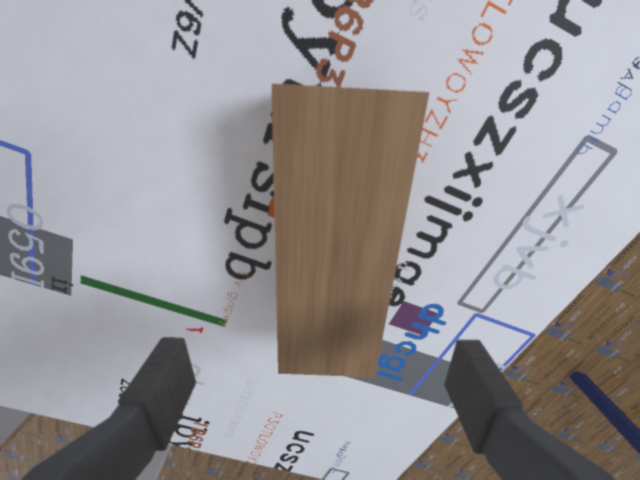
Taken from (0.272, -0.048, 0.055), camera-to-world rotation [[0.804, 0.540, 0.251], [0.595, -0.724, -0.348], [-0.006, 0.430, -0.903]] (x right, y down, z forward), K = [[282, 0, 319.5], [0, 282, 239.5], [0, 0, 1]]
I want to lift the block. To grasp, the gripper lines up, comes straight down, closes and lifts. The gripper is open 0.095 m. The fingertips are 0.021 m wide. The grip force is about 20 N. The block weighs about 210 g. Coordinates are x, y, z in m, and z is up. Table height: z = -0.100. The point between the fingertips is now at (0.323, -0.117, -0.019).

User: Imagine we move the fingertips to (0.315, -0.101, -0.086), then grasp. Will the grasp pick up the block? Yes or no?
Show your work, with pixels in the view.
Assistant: Open fingertips: (241, 240) and (412, 241)
Their height above the table: 0.014 m
Way in: clear.
The fingers overlap it by 0.033 m from their tips.
Width at the pads: 0.054 m
Once gripped, the pads press on it head-on.
Weight: about 210 g
Center of mass: (333, 243), 0.003 m horizontally from the middle of where it's gripped
The pads can hold that.
Answer: Yes

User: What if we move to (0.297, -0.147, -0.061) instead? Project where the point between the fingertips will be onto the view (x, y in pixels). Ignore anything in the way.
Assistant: (245, 307)

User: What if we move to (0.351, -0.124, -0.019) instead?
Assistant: (366, 402)
